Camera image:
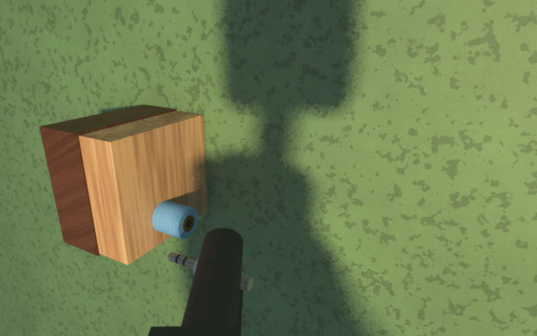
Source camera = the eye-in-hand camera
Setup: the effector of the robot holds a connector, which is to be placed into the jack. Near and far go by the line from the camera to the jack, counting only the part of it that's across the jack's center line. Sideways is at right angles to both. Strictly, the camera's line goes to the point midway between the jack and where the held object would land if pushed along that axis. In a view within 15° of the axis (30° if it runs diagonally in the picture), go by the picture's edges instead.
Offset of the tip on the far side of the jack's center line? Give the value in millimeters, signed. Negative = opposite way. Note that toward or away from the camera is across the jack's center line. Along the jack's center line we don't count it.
-16.7

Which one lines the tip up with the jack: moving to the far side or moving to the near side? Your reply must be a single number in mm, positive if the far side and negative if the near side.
16.7

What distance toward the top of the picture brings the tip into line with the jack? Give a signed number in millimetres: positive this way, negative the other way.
14.9

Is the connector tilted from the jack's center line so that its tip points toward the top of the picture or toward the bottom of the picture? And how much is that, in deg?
0 deg

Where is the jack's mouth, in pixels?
(188, 223)

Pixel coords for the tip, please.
(170, 255)

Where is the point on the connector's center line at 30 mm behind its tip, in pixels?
(234, 278)

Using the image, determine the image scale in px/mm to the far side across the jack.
1.3

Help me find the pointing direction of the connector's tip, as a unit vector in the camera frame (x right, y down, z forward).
[-0.89, -0.17, 0.42]

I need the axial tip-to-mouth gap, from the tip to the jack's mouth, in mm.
8.8 mm

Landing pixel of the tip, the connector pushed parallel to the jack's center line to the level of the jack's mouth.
(153, 249)

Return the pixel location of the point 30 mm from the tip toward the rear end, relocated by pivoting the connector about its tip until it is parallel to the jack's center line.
(234, 279)

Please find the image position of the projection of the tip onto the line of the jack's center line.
(204, 228)

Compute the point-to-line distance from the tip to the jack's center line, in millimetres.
22.4 mm
